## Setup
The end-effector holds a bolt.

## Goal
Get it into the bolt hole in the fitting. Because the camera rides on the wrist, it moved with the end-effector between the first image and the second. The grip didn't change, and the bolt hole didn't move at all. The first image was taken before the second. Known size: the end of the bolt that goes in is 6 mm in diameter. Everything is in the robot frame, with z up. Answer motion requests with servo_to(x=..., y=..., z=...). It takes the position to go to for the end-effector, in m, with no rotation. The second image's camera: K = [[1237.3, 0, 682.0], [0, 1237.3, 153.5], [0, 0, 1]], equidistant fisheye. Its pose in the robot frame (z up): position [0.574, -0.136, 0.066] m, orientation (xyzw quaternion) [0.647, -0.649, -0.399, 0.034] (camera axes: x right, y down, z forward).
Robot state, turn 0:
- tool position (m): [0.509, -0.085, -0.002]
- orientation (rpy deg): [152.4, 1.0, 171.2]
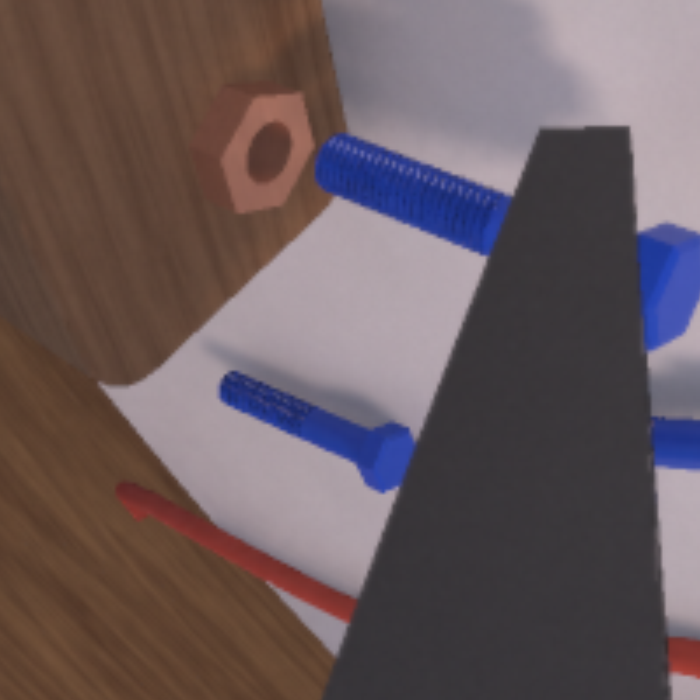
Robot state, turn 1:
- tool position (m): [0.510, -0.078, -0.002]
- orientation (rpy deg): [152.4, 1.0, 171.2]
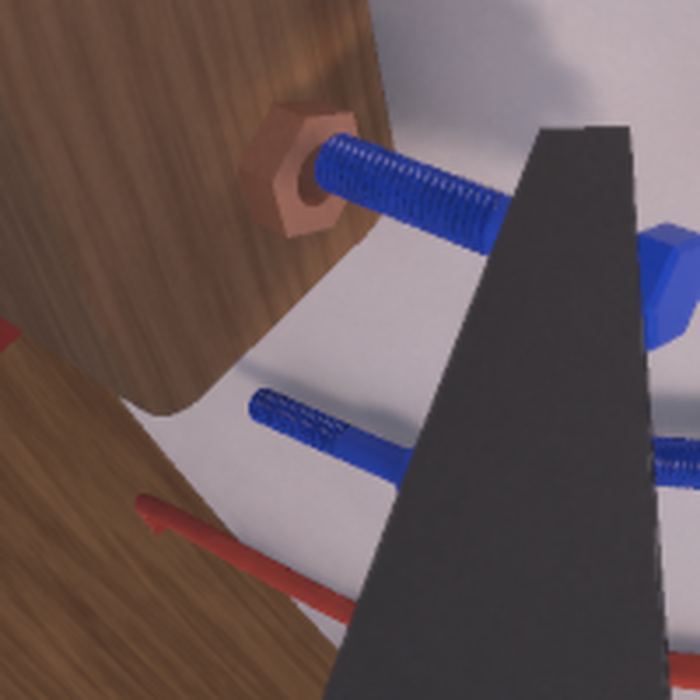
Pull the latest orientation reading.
[152.4, 1.0, 171.2]
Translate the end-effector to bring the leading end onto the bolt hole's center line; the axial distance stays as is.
servo_to(x=0.508, y=-0.078, z=-0.002)
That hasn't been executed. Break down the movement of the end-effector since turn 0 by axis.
[0.001, 0.007, 0.000]
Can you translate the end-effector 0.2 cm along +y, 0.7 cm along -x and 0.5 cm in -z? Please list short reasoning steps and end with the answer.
Now at [0.510, -0.078, -0.002]
Move by [-0.007, 0.002, -0.005]
x: 0.510 - 0.007 = 0.503
y: -0.078 + 0.002 = -0.076
z: -0.002 - 0.005 = -0.007
Answer: servo_to(x=0.503, y=-0.076, z=-0.007)
